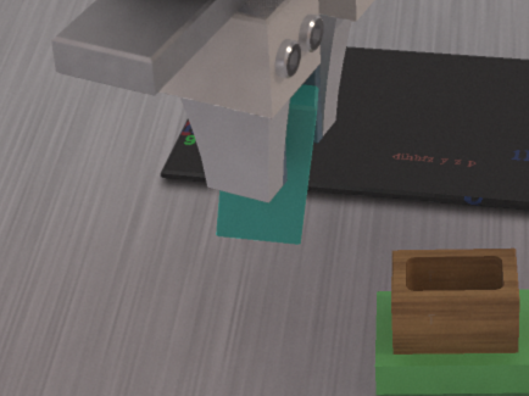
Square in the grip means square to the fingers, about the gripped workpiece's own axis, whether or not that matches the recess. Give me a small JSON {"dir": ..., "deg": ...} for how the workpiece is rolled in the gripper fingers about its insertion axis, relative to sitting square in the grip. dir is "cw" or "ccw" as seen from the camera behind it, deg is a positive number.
{"dir": "ccw", "deg": 22.9}
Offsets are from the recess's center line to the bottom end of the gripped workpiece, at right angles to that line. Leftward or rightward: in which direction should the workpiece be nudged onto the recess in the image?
Rightward
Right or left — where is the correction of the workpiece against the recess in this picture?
Right
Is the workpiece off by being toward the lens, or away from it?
Away from the lens, 1.2 mm.
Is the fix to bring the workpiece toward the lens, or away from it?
Toward the lens, 1.2 mm.
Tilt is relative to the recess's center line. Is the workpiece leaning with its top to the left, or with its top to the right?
Top to the right
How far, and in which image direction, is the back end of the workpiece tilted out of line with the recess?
8.9° to the right
